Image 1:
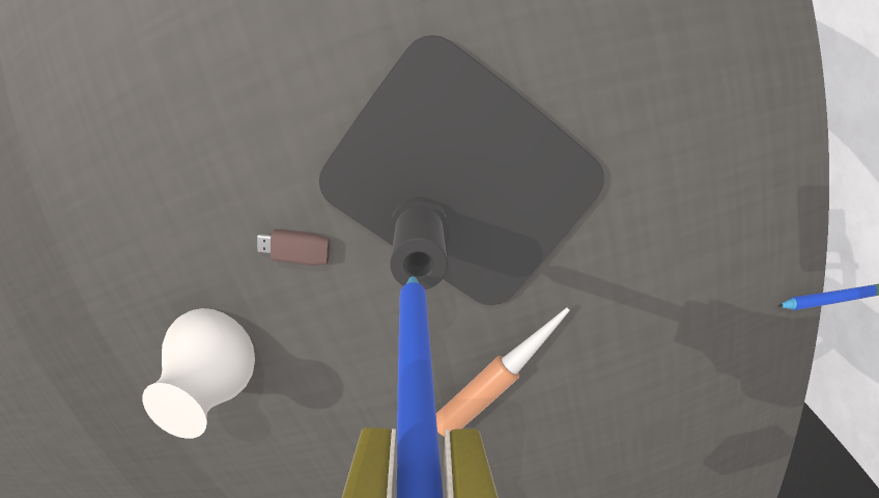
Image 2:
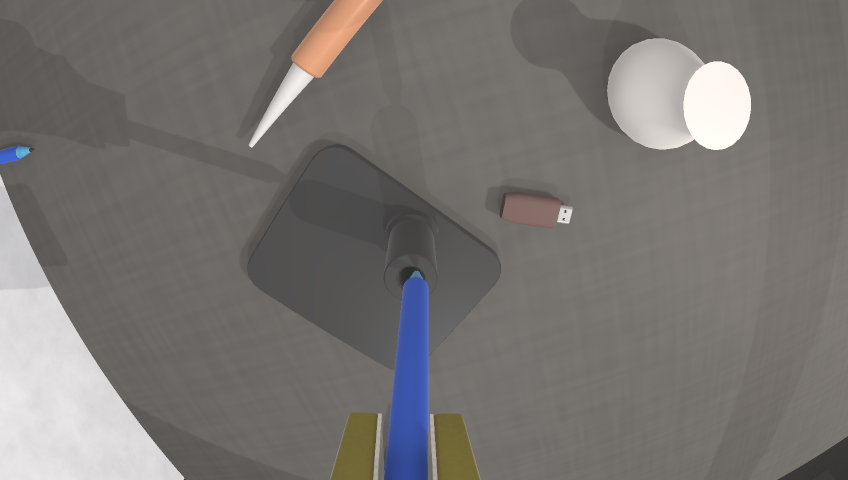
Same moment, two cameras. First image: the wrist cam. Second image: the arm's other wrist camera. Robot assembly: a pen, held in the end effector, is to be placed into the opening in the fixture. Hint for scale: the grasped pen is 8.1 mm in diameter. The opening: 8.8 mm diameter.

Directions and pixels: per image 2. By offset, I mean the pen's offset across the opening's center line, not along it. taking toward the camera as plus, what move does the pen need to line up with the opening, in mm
-4 mm
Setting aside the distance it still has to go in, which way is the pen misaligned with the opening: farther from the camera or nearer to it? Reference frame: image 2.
Nearer
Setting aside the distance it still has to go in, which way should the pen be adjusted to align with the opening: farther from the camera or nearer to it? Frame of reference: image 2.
Farther
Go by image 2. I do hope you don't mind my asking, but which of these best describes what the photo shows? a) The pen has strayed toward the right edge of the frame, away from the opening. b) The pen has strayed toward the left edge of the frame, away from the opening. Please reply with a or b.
a
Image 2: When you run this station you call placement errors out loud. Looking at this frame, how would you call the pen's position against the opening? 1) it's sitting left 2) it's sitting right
2
